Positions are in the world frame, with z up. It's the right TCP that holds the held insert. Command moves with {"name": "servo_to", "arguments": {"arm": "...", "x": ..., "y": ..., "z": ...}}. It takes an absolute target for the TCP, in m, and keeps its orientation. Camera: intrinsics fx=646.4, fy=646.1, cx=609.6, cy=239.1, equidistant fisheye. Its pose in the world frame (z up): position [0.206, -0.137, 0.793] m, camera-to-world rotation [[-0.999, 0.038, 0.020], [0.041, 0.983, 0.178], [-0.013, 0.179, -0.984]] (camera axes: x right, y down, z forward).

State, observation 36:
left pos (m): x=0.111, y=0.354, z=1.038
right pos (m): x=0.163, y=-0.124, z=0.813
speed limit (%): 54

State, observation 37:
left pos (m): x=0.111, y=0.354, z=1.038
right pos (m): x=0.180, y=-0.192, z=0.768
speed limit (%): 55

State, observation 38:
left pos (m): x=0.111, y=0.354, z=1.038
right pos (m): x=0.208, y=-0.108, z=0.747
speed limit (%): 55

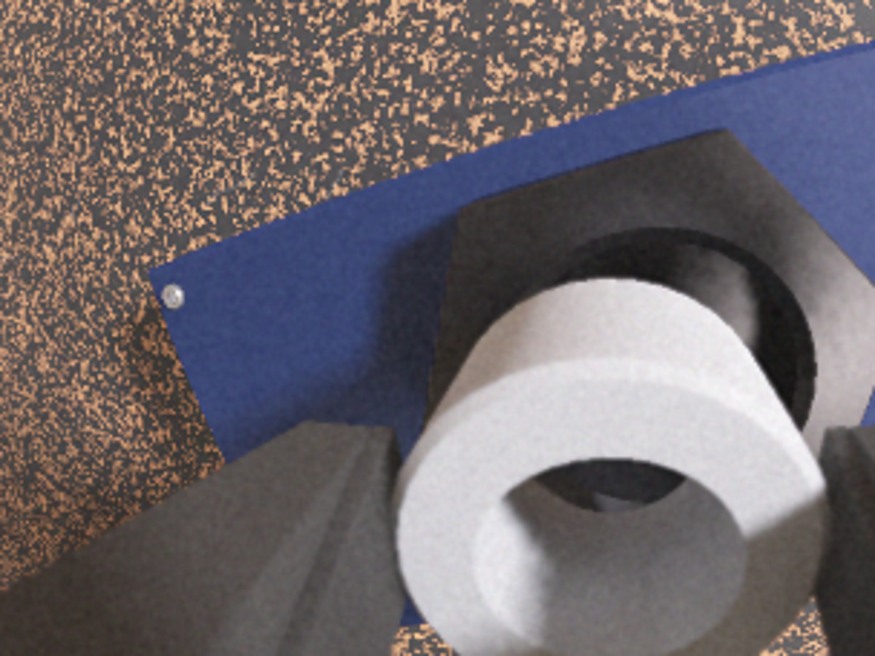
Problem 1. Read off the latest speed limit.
55%
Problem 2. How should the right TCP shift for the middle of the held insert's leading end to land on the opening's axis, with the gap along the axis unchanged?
{"name": "servo_to", "arguments": {"arm": "right", "x": 0.202, "y": -0.109, "z": 0.747}}
